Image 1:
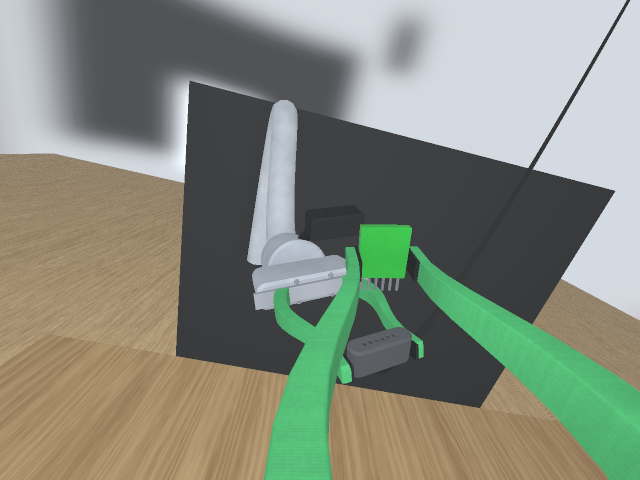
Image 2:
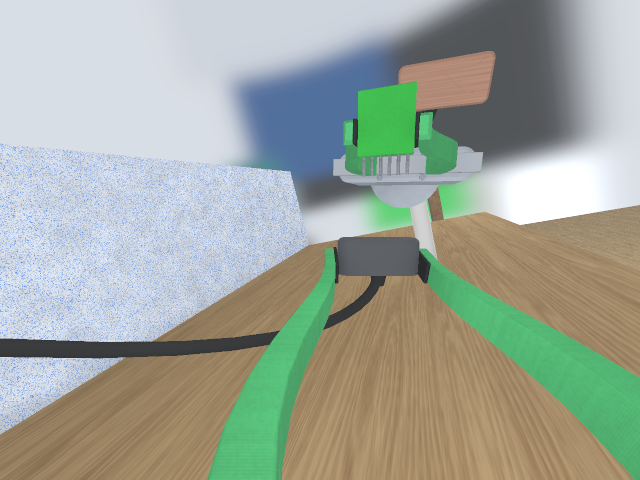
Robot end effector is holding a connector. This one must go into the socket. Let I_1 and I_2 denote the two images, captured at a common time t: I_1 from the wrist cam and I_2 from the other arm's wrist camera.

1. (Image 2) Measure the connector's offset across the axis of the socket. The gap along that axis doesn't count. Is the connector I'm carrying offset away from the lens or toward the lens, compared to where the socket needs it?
It's offset toward the lens.

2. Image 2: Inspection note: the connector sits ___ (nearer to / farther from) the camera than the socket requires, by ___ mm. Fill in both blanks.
Nearer to, 5 mm

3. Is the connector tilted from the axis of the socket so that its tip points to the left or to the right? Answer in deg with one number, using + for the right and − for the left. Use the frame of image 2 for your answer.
1

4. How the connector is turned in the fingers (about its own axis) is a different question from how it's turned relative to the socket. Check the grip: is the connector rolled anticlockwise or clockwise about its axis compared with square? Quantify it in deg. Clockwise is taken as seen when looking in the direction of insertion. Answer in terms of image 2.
0°

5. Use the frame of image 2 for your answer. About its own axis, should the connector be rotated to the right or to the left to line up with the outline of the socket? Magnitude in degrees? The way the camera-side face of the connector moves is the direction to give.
right, 21°
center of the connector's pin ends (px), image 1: (378, 289)
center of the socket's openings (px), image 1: (379, 339)
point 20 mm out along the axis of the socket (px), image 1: (382, 307)
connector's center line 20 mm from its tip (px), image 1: (382, 253)
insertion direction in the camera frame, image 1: [0.01, 0.92, 0.39]
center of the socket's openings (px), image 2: (379, 238)
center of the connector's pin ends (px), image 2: (384, 175)
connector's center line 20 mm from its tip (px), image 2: (386, 124)
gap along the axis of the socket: 27 mm
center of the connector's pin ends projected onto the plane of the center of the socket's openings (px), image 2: (382, 240)
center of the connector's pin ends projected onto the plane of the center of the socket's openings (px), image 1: (374, 332)

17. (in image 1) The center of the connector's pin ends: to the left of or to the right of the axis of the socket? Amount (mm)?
left, 3 mm
